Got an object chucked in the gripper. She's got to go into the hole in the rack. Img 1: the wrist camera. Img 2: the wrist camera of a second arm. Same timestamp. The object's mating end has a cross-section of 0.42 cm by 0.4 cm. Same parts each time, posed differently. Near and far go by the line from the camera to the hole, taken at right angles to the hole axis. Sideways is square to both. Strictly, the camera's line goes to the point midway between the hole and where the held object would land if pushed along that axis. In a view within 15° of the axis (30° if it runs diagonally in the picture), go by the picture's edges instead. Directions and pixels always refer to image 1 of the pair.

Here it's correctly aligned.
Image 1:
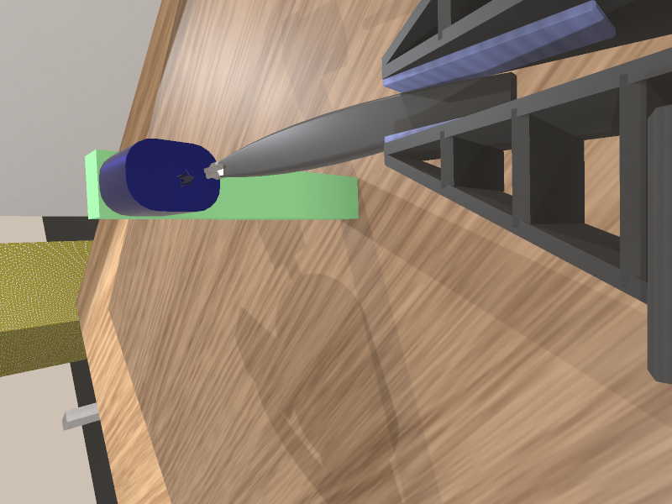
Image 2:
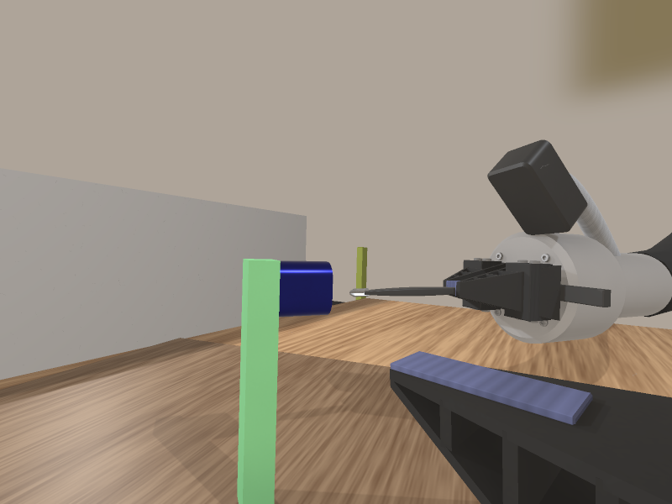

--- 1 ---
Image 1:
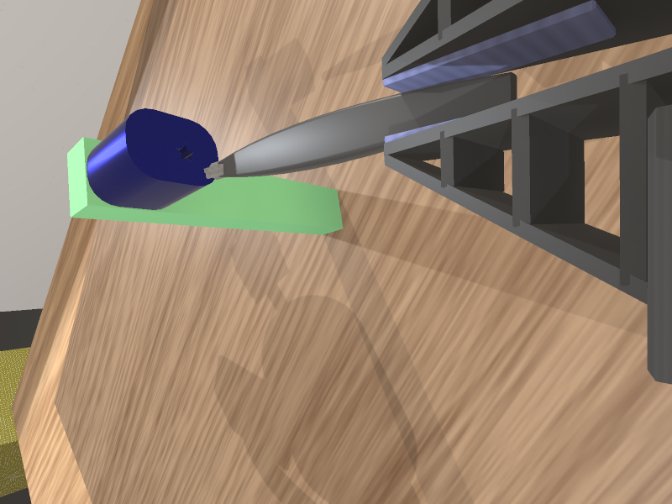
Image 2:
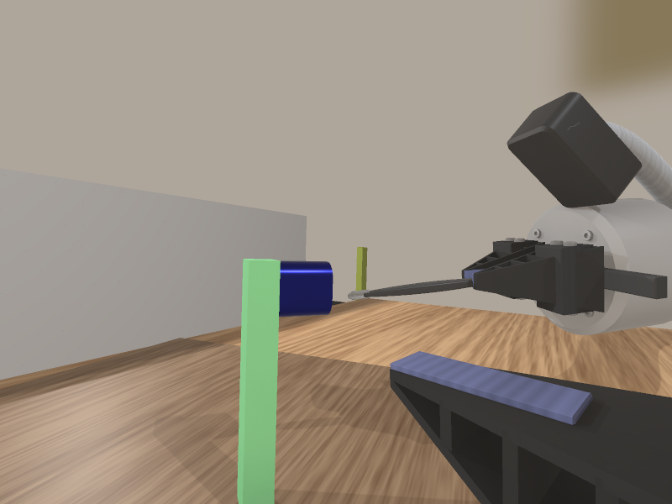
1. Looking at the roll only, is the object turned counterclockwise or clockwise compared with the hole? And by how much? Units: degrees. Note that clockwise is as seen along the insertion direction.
Counterclockwise, 3°
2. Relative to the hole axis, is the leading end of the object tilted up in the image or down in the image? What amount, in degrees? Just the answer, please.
Up, 6°
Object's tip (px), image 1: (207, 173)

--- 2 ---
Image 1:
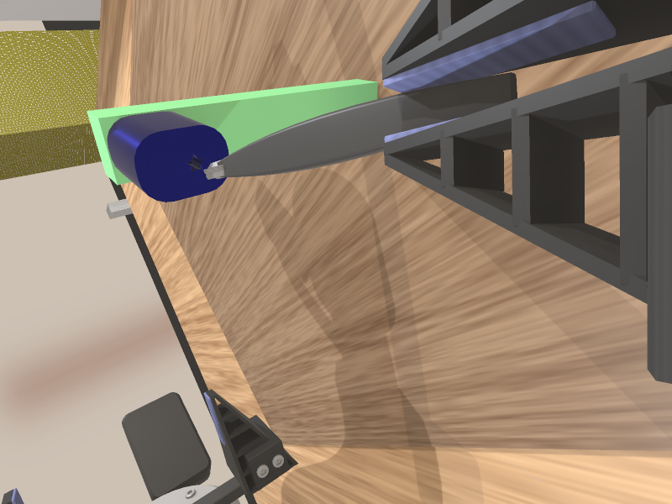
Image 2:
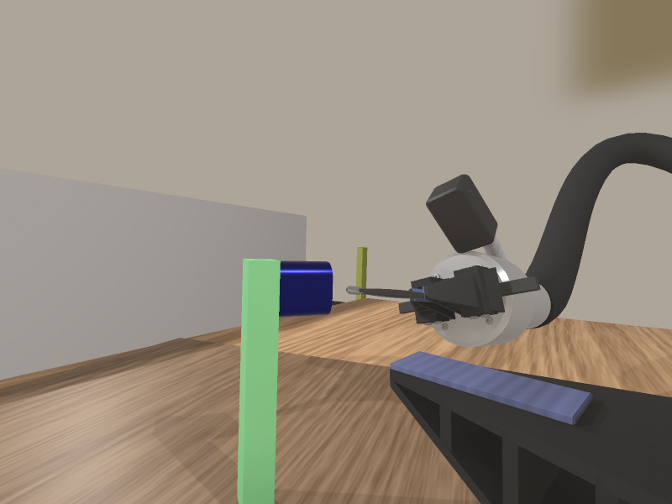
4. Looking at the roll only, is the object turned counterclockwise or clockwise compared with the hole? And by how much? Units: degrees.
Clockwise, 11°
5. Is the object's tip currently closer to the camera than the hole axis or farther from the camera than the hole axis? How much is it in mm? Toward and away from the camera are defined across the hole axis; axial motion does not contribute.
Closer, 1.6 mm
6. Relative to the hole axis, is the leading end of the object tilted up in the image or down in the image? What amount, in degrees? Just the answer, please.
Down, 20°
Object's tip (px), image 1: (207, 173)

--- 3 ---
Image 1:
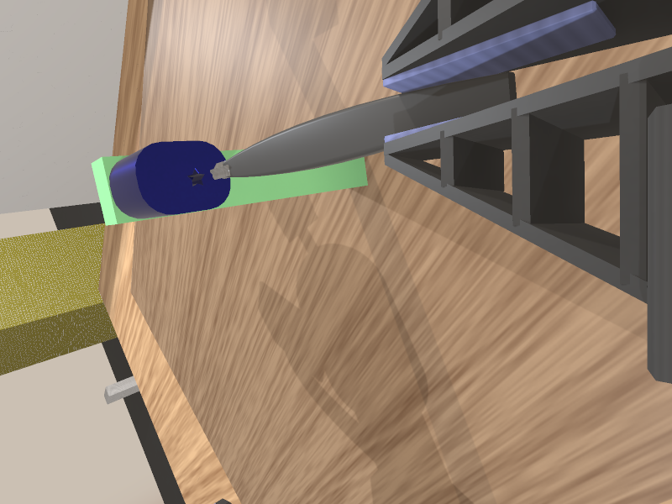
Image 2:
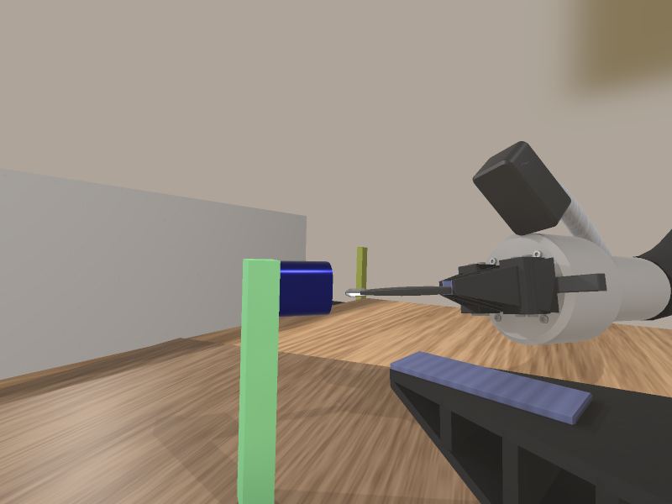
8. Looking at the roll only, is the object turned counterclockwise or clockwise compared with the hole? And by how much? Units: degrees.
0°
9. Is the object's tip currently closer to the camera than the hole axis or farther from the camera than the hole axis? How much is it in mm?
0.0 mm
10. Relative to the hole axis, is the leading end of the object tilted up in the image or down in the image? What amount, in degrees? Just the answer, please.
0°
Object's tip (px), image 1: (213, 173)

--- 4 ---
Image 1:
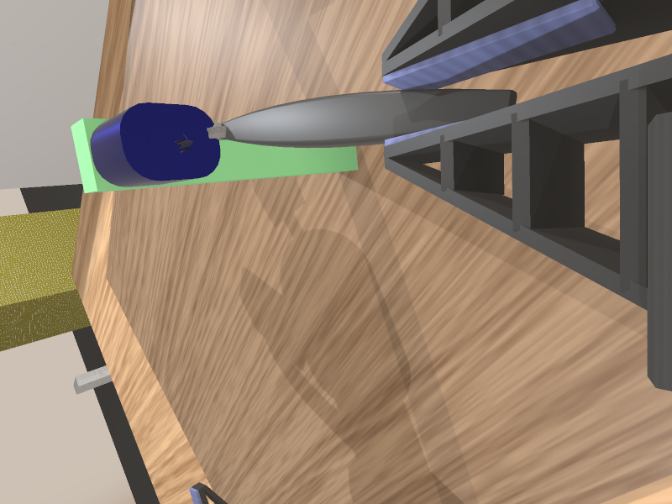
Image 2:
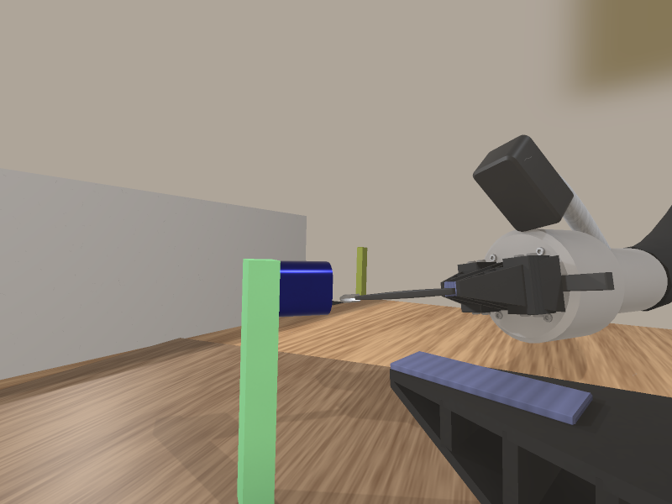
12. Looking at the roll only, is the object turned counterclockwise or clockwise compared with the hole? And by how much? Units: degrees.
Clockwise, 10°
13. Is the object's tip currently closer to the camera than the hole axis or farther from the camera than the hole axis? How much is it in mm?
Farther, 3.6 mm
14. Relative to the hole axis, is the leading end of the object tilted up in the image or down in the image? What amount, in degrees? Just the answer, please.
Up, 6°
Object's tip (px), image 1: (210, 132)
